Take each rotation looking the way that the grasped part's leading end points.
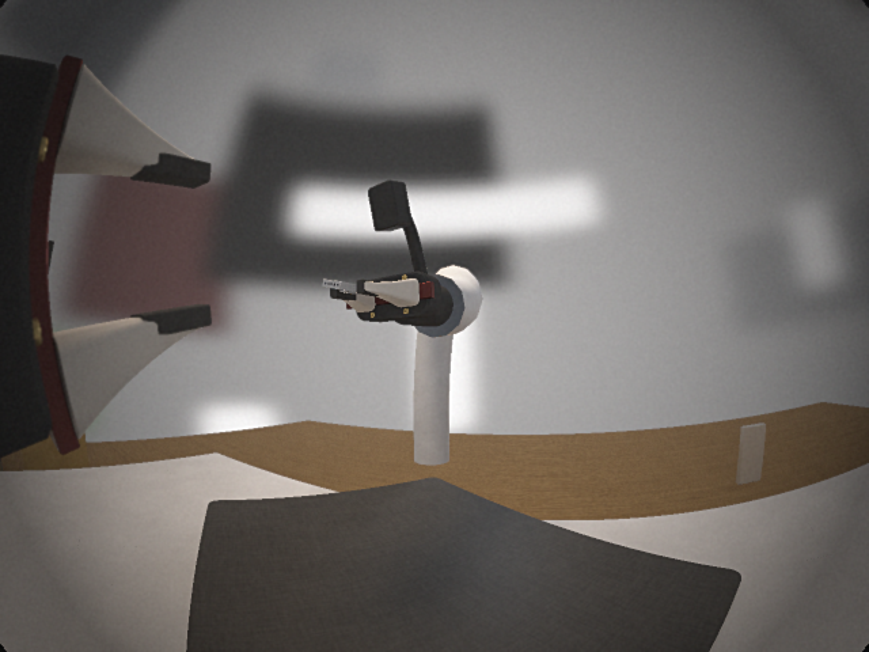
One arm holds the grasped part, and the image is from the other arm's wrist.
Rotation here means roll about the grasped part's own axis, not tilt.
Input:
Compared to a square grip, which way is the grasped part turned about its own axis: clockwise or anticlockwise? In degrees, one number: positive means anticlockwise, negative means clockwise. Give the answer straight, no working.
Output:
14
